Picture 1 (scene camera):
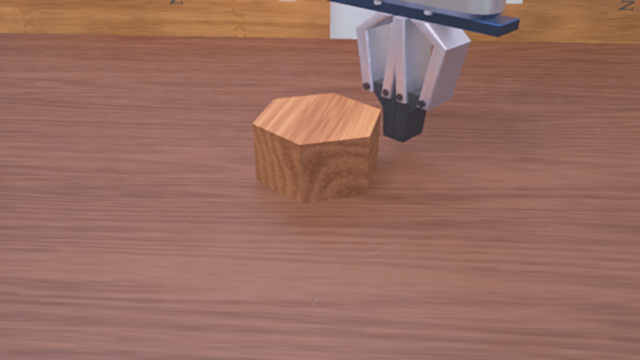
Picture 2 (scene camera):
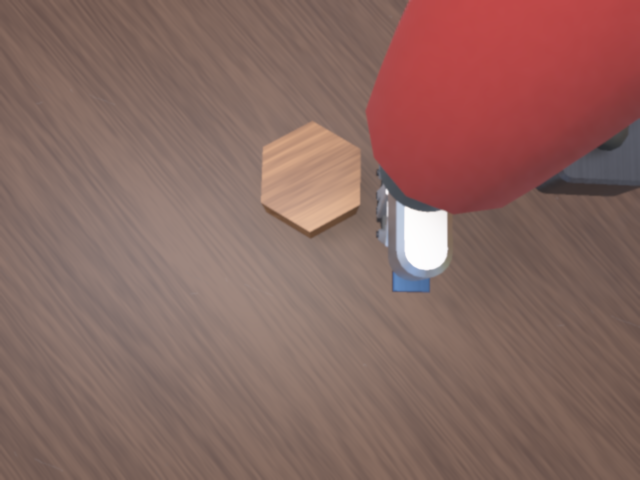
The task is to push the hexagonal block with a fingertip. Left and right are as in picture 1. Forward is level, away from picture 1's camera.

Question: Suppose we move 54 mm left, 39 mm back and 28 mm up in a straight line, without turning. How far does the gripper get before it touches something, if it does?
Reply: About 13 mm
